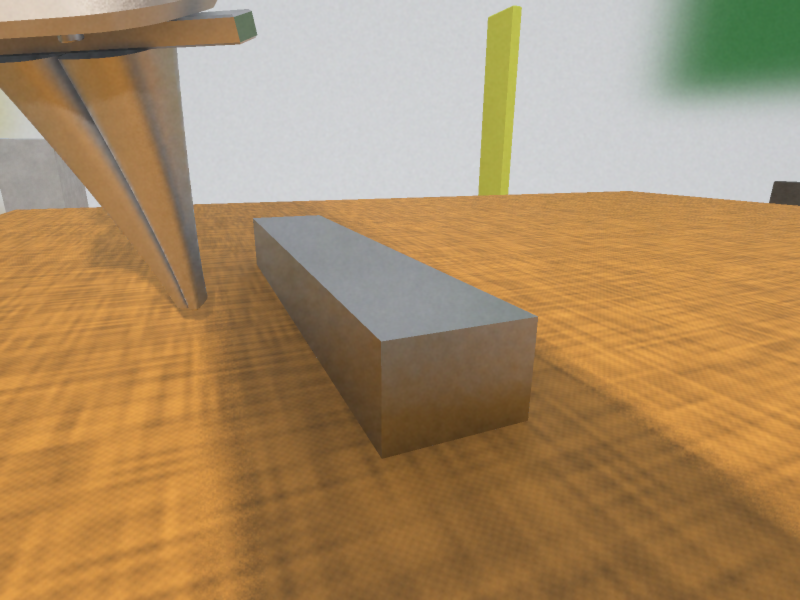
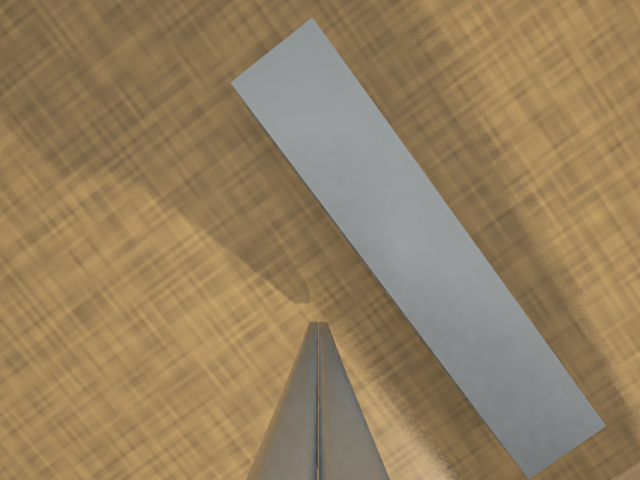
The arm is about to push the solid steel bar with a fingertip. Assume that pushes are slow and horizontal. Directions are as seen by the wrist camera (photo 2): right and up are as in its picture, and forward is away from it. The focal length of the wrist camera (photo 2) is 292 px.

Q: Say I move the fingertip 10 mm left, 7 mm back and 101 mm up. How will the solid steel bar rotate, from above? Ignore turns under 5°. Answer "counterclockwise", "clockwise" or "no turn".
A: clockwise
